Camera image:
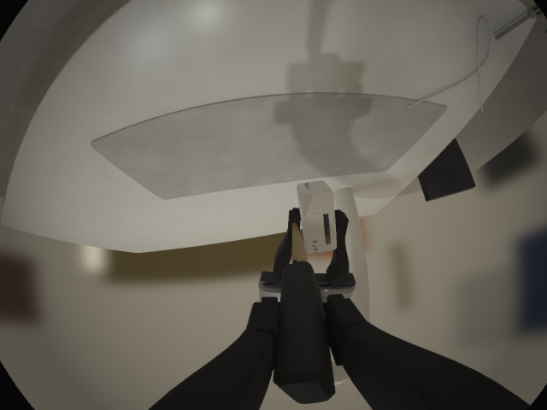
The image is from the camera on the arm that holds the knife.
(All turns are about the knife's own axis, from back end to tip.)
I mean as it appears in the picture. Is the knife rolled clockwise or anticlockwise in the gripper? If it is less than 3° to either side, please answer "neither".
anticlockwise
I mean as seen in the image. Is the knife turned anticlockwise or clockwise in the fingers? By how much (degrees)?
anticlockwise, 20°
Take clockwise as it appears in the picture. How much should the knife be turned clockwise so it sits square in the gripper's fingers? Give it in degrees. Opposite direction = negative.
20
